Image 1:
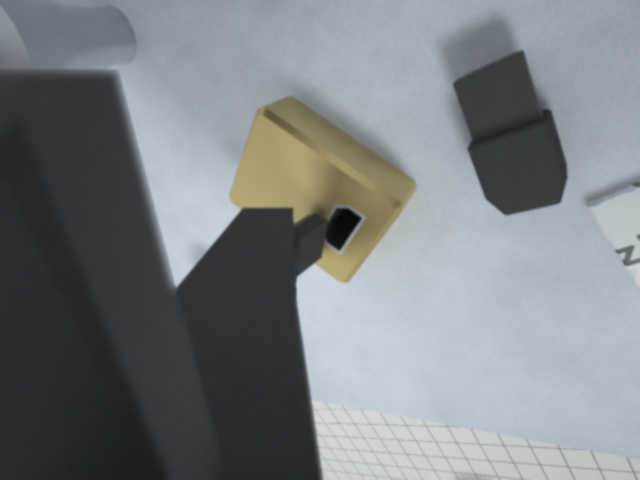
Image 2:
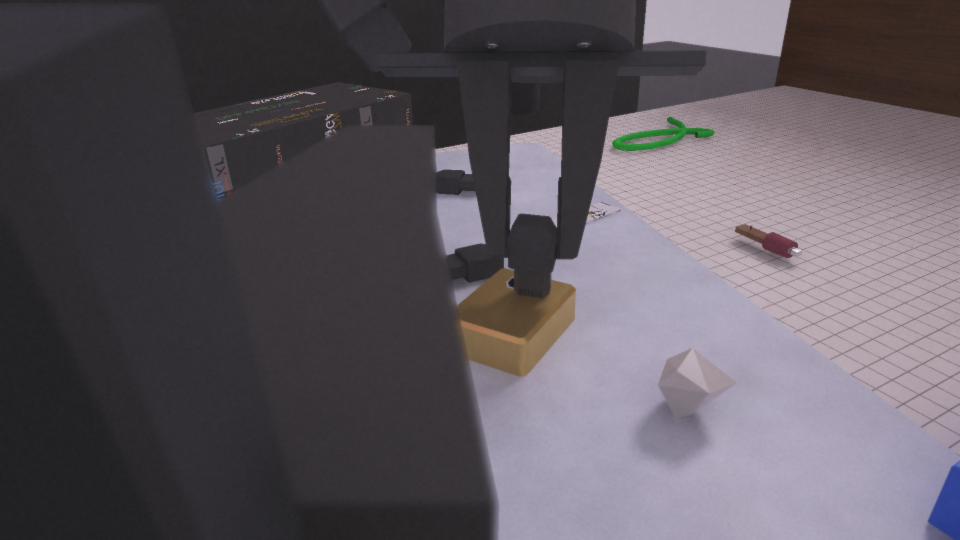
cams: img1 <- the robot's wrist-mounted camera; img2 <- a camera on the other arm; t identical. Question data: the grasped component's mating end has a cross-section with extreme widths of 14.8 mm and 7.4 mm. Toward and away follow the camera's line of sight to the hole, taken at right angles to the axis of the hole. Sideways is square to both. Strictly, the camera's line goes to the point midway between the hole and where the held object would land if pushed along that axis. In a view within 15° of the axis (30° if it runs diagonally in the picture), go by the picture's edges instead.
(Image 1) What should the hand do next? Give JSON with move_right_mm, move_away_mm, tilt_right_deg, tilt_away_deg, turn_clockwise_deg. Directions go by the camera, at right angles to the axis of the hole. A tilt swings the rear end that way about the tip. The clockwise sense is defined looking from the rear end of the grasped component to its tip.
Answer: {"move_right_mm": 4.2, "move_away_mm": -7.0, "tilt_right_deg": 8, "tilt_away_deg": -6, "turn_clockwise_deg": 17}
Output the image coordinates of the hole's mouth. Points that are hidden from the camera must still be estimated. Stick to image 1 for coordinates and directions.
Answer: (339, 227)
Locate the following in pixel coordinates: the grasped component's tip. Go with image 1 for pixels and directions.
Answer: (315, 233)
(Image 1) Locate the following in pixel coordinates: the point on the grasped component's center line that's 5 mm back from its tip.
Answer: (305, 240)
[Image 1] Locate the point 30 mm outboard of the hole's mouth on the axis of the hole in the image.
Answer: (288, 285)
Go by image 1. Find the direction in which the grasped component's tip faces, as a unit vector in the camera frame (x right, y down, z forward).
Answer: [0.60, -0.44, 0.66]
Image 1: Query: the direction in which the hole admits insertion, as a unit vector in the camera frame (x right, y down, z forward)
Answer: [0.45, -0.49, 0.75]
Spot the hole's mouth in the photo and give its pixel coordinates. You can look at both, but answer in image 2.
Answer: (524, 285)
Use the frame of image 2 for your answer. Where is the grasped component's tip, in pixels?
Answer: (531, 291)
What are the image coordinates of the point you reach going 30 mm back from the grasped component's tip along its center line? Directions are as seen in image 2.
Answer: (532, 232)
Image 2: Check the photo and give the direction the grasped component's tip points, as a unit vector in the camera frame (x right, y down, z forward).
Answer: [0.04, 0.79, 0.61]
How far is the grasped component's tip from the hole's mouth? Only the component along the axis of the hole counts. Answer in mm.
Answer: 1 mm
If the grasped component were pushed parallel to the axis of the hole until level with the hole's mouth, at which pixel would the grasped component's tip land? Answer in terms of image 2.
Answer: (531, 294)
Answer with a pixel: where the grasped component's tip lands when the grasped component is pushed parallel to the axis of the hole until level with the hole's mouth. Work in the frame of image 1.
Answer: (317, 231)
